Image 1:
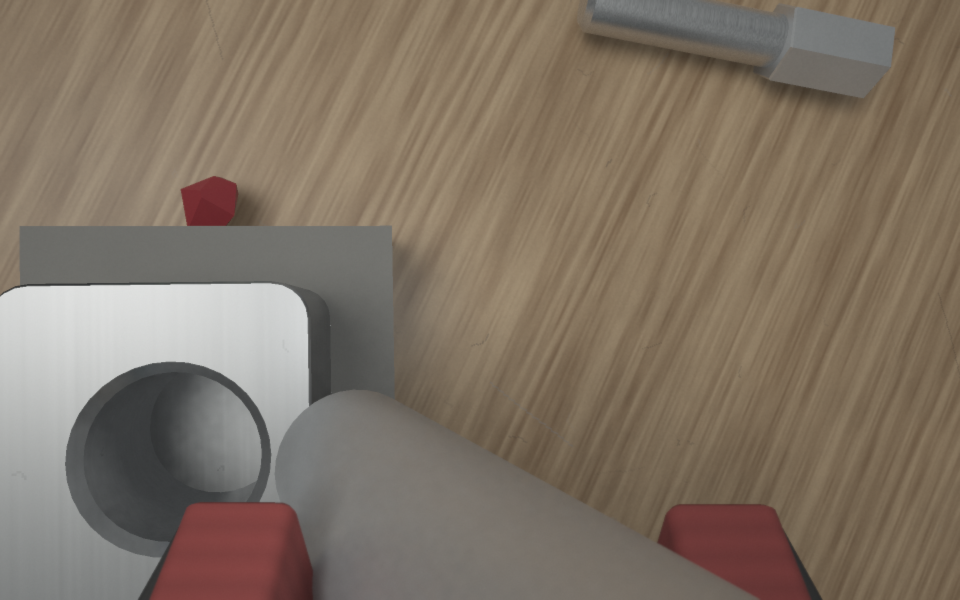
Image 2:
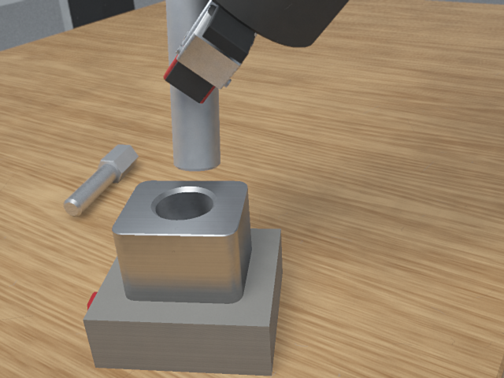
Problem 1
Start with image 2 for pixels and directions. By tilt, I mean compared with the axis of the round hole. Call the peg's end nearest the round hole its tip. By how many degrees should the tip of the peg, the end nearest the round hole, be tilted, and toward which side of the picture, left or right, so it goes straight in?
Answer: 4° to the right
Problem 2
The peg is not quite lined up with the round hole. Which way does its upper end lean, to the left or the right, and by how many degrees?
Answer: To the right, 4°
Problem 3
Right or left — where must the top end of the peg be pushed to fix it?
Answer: It must be pushed to the left.
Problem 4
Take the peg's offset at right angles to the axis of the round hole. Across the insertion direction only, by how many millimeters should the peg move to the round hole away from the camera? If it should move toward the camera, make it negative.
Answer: -30 mm
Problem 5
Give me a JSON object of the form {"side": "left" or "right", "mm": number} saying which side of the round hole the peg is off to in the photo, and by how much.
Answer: {"side": "right", "mm": 9}
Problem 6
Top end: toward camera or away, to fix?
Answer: toward
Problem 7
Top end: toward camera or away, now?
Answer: away
